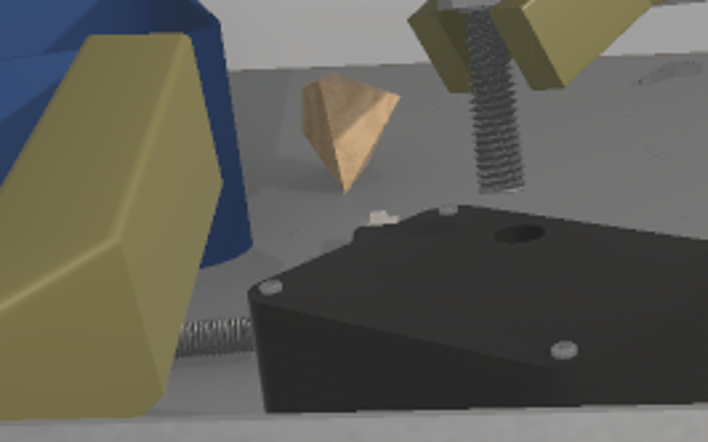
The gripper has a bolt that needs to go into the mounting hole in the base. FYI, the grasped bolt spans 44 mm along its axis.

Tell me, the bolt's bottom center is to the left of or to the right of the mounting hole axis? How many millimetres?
Left, 2.4 mm
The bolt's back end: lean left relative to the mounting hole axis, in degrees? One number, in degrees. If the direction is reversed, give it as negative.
0
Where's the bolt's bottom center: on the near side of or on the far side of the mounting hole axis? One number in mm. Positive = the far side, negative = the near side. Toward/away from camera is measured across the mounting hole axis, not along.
1.9
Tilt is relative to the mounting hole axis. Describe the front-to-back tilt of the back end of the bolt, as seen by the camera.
Leaning away from the camera
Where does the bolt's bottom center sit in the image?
(502, 191)
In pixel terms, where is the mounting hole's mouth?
(519, 233)
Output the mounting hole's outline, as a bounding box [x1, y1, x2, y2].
[491, 225, 546, 243]
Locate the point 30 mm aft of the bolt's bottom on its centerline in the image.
(486, 38)
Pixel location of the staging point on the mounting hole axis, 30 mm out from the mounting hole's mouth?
(504, 84)
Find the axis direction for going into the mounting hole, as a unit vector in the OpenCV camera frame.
[0.08, 0.96, 0.25]
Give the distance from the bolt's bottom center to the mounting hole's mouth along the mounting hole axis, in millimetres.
8.5 mm
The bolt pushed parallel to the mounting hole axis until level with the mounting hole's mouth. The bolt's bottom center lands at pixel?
(506, 232)
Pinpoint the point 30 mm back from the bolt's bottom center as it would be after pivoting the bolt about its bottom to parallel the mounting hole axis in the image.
(487, 40)
